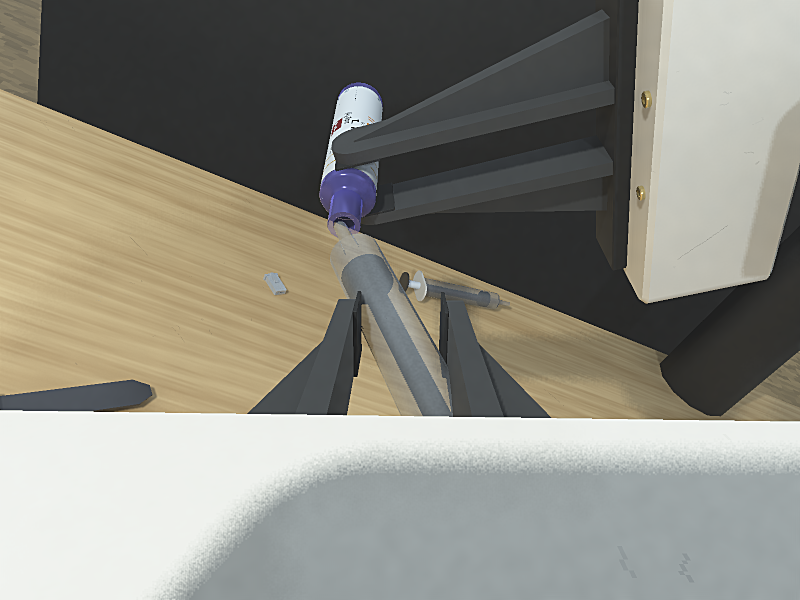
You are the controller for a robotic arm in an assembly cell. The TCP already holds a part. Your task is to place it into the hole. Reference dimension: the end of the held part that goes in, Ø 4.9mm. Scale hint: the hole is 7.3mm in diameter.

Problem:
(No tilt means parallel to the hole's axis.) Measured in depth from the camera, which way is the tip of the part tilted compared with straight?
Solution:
Away from the camera
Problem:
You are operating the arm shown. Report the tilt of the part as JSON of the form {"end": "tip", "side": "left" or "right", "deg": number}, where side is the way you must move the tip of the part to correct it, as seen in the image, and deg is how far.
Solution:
{"end": "tip", "side": "right", "deg": 21}
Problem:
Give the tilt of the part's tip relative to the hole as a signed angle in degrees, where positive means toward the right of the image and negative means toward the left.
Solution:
-21°
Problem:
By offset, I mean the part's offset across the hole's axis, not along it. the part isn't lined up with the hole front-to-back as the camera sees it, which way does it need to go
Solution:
back, away from the camera
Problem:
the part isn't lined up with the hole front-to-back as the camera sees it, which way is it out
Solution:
forward, toward the camera
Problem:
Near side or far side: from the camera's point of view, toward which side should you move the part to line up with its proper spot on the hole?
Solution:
Far side
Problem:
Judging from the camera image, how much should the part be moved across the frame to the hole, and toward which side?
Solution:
1.2 mm toward the right
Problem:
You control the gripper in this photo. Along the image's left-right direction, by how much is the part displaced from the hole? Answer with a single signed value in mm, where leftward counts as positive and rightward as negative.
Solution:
+1.2 mm
